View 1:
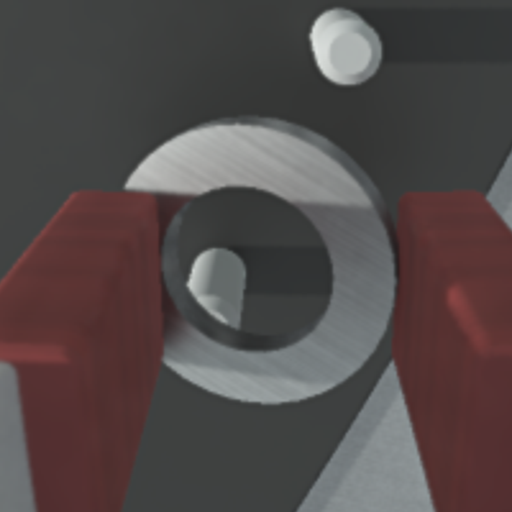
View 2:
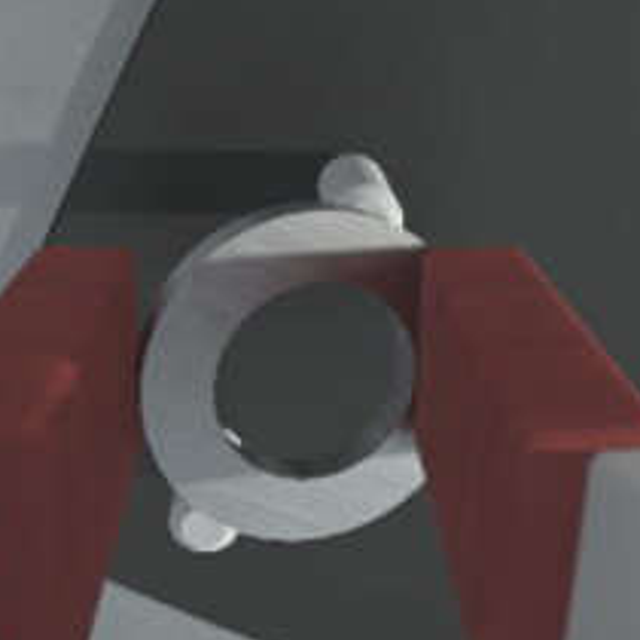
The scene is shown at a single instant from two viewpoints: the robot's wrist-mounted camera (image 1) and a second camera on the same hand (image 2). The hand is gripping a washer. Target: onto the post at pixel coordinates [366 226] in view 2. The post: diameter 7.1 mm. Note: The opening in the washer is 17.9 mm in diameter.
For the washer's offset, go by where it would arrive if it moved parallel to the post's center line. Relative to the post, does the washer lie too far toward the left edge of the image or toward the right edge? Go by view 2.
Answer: It lies too far toward the left edge.

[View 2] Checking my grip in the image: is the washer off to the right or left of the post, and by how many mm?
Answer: Left, 8 mm

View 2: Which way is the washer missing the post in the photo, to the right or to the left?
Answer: It's missing it to the left.

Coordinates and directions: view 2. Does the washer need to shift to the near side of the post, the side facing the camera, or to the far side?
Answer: near

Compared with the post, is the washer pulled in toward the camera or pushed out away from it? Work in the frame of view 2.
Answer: Pushed out

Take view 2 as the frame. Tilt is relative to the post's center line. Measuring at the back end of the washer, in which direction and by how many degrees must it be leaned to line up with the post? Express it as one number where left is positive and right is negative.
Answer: +15°

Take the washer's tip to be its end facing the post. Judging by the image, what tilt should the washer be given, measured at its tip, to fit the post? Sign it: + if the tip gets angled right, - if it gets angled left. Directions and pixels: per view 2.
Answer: 15°

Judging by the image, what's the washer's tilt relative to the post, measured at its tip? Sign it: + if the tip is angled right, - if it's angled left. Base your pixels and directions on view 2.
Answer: -15°
